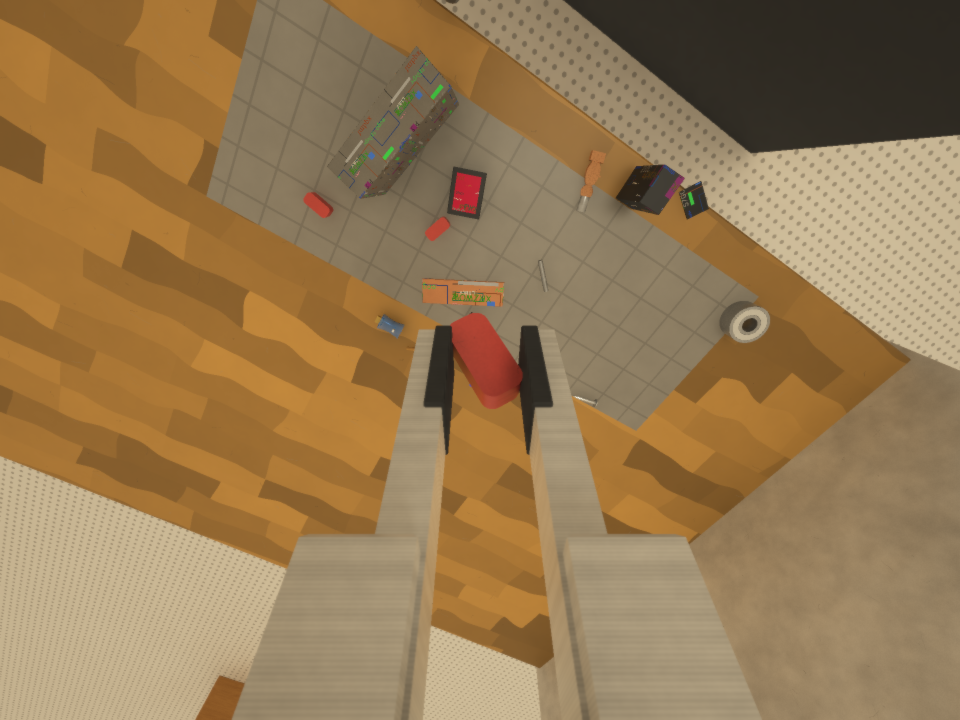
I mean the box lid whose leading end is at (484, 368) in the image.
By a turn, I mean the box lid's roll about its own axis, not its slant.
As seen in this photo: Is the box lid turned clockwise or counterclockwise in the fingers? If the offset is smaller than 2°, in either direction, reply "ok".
Counterclockwise

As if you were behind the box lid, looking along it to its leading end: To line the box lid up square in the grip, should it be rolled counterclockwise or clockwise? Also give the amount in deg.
Clockwise, 29°

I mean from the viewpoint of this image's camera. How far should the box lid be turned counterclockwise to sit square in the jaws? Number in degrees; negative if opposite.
-29

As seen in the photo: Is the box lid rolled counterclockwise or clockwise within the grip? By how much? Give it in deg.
Counterclockwise, 29°
